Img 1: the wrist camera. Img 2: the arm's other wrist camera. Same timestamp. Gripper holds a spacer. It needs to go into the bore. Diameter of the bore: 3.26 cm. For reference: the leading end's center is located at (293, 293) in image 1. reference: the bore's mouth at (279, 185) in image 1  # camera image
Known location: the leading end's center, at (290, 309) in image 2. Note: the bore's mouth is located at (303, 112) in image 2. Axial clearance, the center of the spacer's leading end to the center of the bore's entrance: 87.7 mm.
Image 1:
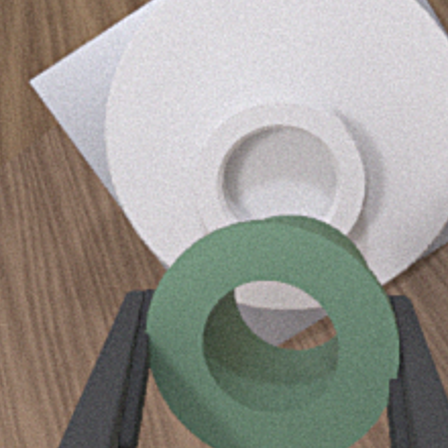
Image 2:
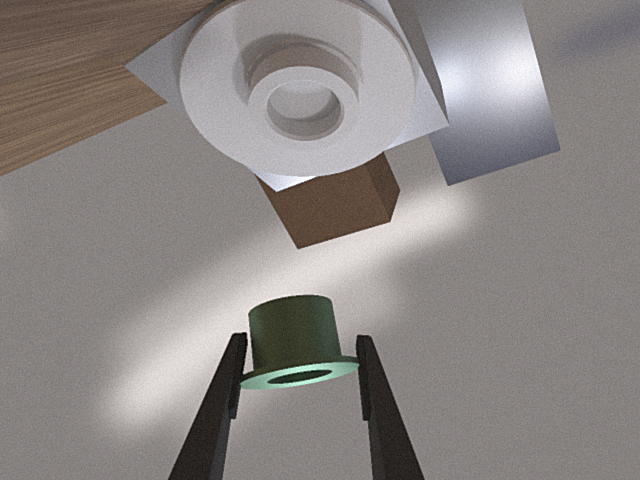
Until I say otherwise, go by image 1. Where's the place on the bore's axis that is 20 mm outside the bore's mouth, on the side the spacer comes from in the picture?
(279, 208)
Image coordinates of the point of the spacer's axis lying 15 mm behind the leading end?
(278, 326)
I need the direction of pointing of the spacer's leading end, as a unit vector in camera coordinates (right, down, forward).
[0.14, -0.15, 0.98]
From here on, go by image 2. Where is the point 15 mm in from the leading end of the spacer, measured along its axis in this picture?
(296, 352)
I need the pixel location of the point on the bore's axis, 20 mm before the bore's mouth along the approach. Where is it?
(302, 148)
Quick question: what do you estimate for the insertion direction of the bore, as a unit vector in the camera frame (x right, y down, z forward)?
[0.01, -0.87, 0.49]
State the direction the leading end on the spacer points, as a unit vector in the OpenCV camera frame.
[-0.16, -0.89, 0.43]
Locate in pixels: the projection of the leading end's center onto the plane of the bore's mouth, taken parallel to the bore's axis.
(298, 124)
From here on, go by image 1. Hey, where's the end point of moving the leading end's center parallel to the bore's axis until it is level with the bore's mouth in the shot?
(288, 162)
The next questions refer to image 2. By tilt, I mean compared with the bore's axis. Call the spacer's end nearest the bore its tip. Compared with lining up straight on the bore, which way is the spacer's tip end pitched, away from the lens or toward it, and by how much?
Toward the lens, 2.6°
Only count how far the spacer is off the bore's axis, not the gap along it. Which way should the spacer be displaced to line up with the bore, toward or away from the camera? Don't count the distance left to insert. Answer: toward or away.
toward
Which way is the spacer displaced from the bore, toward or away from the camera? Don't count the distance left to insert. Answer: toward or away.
away
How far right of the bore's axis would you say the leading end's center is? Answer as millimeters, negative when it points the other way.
-2.1
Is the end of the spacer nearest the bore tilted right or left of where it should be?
left
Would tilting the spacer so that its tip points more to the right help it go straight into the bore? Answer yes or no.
yes
